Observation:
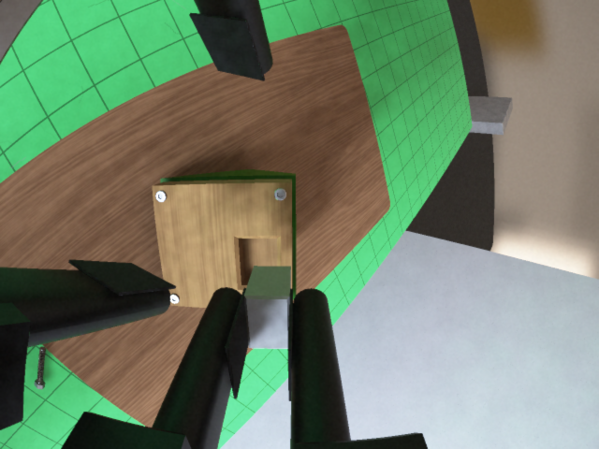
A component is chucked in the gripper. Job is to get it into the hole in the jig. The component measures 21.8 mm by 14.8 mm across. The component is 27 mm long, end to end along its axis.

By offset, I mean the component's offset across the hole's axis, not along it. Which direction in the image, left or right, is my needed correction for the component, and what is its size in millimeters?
Left, 9.4 mm

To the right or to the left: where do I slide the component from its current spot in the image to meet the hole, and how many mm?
To the left, 9.4 mm

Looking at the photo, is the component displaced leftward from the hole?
No

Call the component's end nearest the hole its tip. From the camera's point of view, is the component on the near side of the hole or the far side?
The near side.

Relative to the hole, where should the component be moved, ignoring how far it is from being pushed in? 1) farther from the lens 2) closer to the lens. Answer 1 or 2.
1

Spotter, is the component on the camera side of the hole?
Yes
